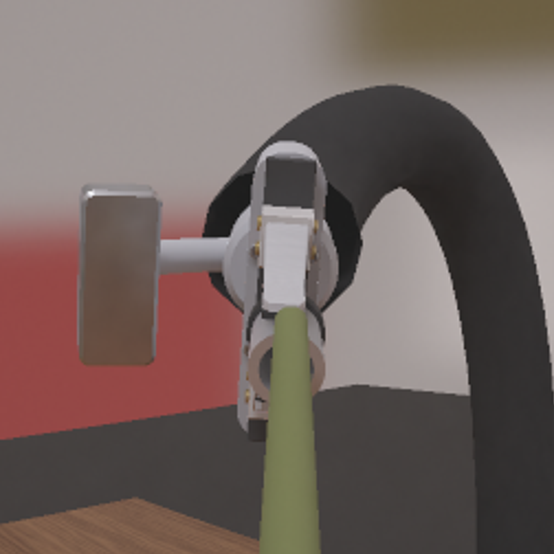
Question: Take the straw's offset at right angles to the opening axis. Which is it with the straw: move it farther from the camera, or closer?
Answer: Move it farther from the camera, 15.3 mm.
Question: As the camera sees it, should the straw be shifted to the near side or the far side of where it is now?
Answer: the far side
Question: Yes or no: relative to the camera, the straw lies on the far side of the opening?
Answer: No
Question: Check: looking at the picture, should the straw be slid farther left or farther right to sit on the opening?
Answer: Farther left
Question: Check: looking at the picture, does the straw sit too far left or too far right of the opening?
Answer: Too far right
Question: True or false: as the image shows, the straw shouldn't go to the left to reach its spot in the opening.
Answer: False
